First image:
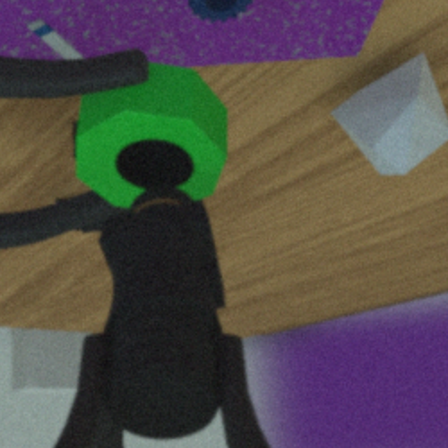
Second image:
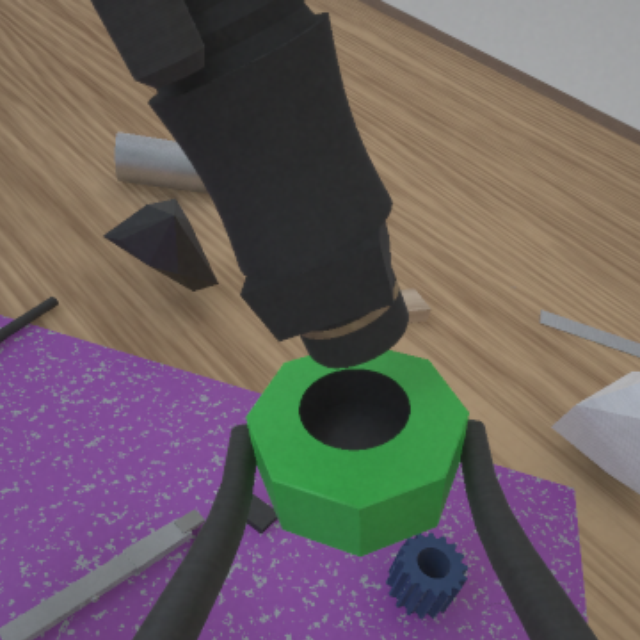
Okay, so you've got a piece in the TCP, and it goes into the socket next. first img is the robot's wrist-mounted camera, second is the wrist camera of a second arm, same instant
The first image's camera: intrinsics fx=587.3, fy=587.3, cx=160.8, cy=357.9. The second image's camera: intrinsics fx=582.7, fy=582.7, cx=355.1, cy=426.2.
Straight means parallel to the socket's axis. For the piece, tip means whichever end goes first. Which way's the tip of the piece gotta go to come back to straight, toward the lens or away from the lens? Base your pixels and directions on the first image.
Toward

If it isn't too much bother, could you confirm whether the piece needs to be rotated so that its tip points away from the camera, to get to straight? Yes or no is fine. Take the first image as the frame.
No

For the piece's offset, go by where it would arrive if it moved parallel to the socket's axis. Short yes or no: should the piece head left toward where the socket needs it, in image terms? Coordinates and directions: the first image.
Yes

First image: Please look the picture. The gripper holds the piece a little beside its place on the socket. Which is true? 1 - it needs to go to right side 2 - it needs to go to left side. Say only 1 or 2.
2

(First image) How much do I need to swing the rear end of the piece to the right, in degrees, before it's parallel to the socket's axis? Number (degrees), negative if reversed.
-1

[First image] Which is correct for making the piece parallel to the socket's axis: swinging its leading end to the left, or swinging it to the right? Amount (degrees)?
1° right

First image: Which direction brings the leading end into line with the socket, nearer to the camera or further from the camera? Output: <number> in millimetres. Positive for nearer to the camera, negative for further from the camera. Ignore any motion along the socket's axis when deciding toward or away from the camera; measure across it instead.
+0.3
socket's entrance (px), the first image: (154, 166)
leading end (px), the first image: (163, 215)
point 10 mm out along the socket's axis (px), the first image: (153, 192)
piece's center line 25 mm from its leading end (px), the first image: (163, 266)
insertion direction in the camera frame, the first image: [0.05, -0.94, 0.34]
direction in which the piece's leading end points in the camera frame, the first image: [0.01, -0.75, 0.66]
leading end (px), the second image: (359, 335)
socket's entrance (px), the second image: (354, 406)
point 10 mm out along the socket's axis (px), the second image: (353, 375)
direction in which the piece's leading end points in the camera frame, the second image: [0.36, 0.70, 0.62]
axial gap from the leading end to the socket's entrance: 18.4 mm
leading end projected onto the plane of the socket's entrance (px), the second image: (360, 395)
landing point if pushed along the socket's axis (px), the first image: (166, 167)
